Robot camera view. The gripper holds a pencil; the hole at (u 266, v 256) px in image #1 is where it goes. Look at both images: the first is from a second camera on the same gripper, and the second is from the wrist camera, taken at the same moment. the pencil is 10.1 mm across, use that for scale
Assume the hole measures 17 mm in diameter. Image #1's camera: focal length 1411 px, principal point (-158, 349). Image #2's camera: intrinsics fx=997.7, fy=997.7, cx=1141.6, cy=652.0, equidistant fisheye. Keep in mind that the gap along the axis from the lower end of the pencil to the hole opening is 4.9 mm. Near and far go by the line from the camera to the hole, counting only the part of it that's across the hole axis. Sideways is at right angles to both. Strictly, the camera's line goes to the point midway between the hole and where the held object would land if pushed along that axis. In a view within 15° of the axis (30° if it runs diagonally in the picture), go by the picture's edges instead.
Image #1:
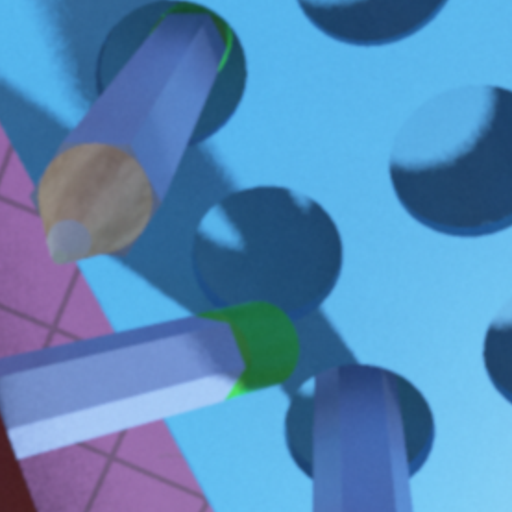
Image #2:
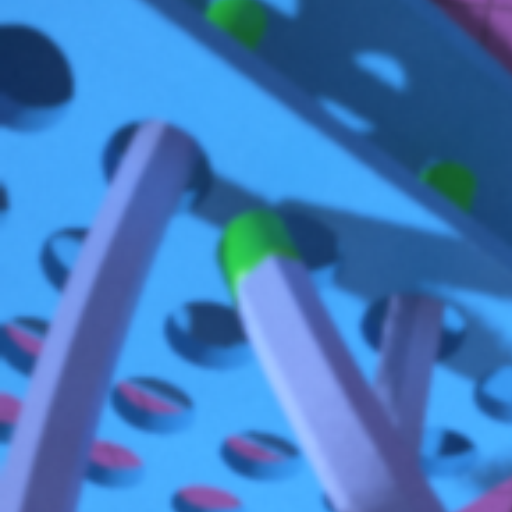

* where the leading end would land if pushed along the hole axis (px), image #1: (268, 329)
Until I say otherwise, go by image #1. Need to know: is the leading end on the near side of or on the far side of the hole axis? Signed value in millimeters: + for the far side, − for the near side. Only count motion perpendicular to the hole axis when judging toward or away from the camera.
8.9
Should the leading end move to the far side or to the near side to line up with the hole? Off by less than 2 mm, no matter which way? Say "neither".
near side
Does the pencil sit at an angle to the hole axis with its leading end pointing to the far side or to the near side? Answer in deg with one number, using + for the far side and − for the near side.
4
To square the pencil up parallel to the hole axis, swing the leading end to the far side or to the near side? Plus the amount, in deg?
near side, 4°
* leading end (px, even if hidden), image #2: (248, 240)
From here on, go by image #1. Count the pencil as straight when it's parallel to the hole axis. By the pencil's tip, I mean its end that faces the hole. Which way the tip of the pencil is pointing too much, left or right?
It points too much to the right.
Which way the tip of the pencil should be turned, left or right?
It should be turned to the left.
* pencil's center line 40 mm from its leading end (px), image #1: (18, 405)
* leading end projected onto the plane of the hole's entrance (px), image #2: (258, 212)
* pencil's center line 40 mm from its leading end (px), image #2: (353, 447)
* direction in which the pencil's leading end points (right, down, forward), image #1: [0.79, -0.16, 0.59]
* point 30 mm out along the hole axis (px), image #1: (255, 341)
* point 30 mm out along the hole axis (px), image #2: (236, 446)
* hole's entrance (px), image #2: (289, 254)
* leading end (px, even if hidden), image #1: (266, 343)
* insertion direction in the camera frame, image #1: [0.30, -0.33, 0.89]
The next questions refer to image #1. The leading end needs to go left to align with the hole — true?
yes
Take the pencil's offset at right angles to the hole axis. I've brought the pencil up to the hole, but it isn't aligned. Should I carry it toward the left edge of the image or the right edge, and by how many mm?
The left edge, 1.2 mm
